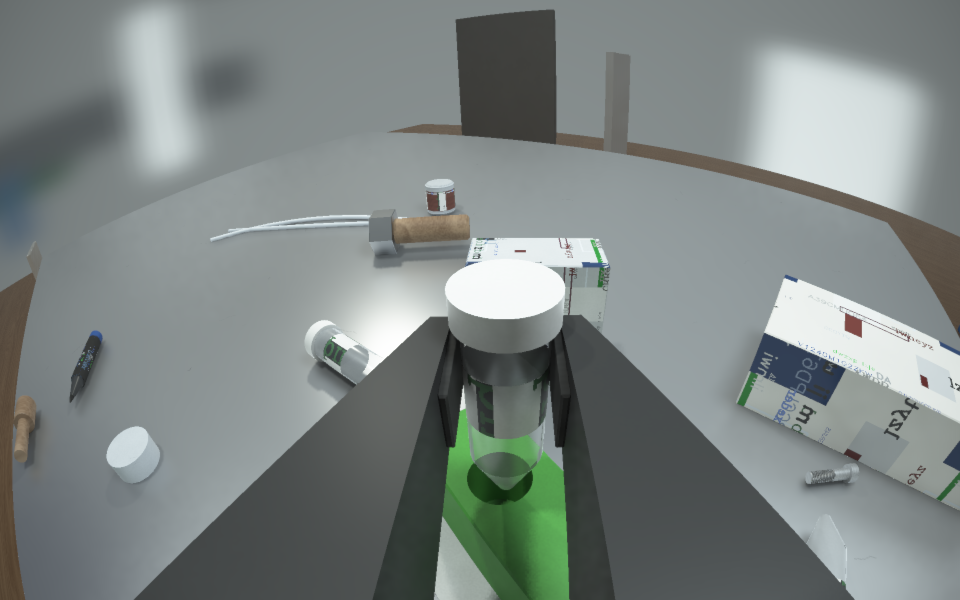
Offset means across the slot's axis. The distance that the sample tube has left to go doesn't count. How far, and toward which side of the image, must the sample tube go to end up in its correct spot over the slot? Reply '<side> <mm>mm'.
left 1.9mm
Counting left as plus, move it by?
1.9 mm
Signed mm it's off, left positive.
-1.9 mm
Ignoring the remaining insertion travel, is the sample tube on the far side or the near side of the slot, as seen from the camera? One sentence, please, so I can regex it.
It is on the near side.
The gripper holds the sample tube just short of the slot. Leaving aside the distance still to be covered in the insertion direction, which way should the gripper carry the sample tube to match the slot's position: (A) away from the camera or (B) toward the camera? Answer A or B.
A
